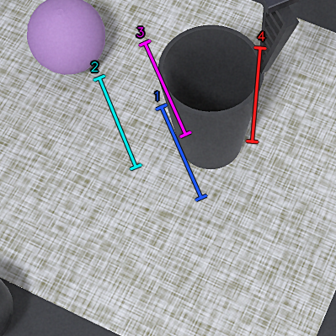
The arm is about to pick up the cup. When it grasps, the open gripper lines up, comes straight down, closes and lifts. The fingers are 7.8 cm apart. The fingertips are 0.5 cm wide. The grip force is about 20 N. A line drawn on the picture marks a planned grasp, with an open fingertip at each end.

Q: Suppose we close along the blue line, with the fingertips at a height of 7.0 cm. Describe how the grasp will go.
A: A finger hits the cup on the way in.
